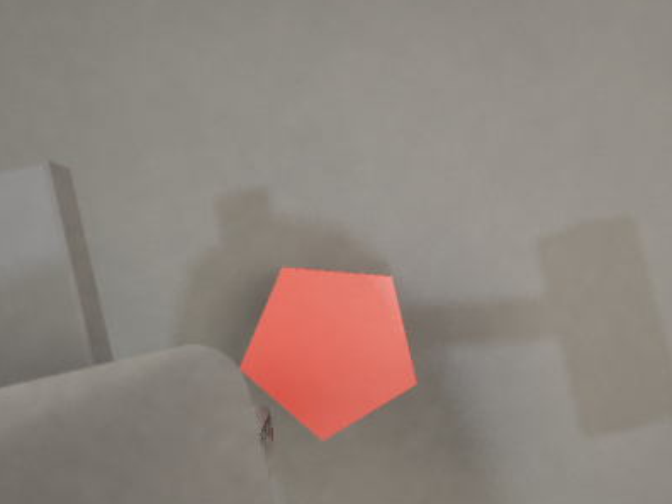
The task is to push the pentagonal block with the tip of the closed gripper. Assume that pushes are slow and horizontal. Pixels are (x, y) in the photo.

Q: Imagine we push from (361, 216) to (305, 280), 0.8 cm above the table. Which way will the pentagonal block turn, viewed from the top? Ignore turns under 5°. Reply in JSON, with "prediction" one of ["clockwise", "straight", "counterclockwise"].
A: {"prediction": "counterclockwise"}
